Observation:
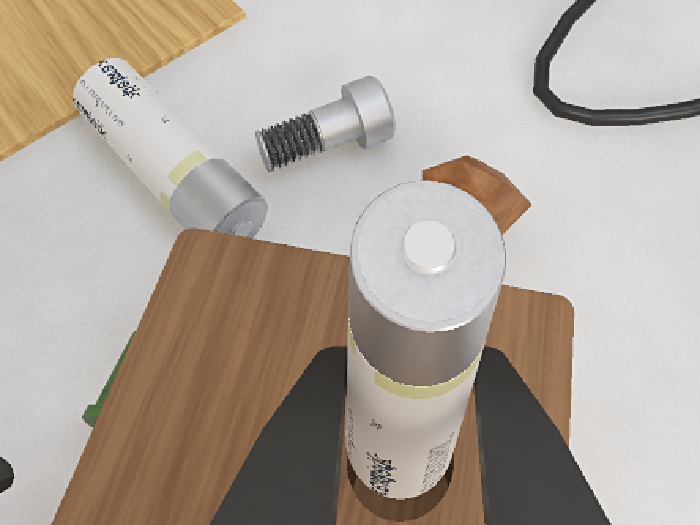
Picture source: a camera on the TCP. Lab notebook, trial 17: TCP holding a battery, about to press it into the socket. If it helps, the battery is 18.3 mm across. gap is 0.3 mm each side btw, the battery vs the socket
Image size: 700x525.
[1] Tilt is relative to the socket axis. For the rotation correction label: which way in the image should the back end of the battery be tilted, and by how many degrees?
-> Left, 3°

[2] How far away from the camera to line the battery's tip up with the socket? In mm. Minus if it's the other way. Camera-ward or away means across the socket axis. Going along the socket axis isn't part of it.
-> 0

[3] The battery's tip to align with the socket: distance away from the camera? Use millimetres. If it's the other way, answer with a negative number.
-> 0

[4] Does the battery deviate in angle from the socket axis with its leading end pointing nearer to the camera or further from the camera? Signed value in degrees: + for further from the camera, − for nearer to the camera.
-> 3

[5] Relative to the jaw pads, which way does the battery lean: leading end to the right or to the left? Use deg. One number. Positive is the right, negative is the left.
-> -3

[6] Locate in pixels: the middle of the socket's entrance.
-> [400, 457]

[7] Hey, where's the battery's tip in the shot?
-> [400, 435]

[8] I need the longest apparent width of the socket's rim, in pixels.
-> 122

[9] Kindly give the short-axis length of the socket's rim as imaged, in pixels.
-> 107

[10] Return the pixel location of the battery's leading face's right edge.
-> [454, 435]

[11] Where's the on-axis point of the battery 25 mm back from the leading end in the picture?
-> [408, 379]

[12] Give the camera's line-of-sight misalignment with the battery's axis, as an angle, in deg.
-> 17

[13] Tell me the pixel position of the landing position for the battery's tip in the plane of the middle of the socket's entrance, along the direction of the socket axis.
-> [400, 457]
